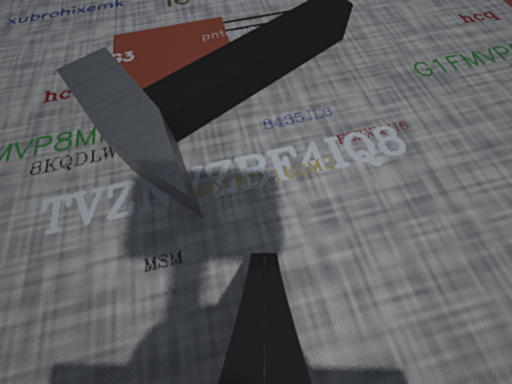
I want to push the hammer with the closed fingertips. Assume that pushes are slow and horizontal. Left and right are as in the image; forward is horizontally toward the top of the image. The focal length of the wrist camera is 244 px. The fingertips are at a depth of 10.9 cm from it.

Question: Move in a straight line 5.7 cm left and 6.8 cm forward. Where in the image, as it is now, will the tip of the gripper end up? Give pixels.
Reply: [161, 140]

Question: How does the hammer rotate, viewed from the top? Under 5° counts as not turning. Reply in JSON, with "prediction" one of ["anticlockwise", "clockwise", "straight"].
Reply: {"prediction": "clockwise"}
